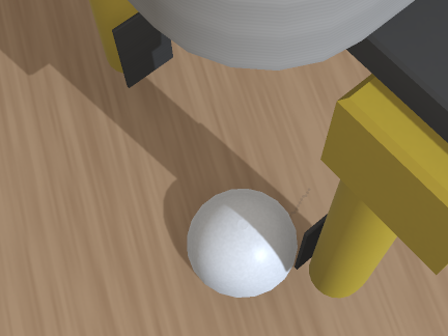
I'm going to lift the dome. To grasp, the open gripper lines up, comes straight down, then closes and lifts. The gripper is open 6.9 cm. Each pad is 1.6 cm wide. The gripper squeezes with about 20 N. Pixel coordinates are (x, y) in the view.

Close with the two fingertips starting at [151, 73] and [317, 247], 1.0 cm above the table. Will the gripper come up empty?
Yes.
